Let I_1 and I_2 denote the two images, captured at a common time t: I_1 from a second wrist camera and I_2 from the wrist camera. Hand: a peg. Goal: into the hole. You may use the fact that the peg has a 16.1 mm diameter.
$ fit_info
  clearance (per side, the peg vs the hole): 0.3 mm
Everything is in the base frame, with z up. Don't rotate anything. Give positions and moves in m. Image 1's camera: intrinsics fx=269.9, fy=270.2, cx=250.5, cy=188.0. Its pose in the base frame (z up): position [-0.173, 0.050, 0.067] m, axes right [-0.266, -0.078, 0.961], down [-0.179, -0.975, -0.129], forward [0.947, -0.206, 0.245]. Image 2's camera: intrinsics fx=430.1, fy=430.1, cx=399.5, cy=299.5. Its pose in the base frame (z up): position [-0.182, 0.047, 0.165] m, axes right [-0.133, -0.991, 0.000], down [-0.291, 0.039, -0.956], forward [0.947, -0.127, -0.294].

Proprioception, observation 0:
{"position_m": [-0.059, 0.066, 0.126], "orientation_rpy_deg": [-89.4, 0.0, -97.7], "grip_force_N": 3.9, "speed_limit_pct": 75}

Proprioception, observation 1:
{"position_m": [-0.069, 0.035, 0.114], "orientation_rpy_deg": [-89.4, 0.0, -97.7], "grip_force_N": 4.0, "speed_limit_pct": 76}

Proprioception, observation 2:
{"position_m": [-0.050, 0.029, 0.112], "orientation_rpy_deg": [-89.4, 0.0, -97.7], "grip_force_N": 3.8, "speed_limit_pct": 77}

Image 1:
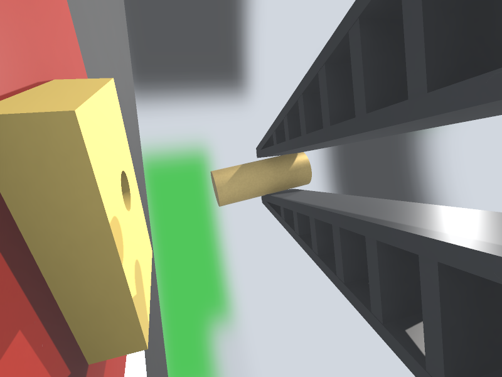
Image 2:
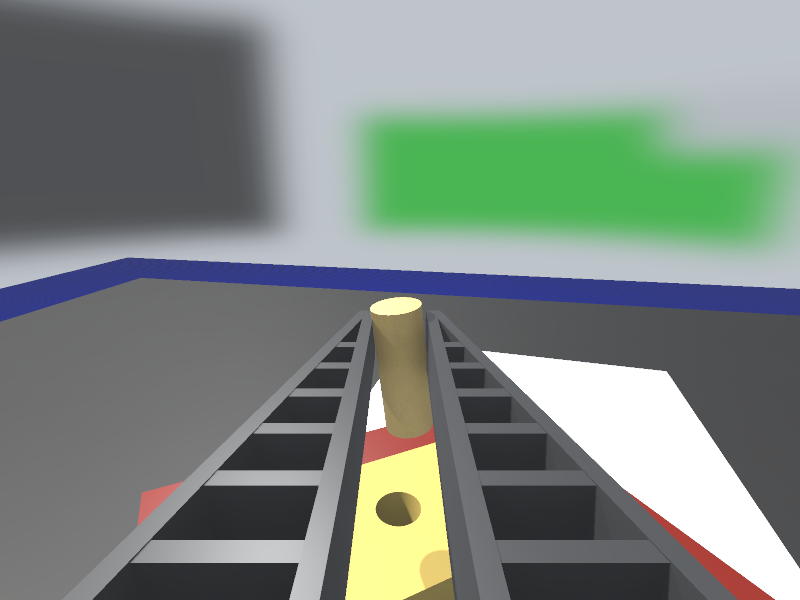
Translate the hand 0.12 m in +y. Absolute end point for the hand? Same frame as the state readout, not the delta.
[-0.050, 0.149, 0.112]
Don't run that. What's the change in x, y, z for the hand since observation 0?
[0.009, -0.037, -0.014]
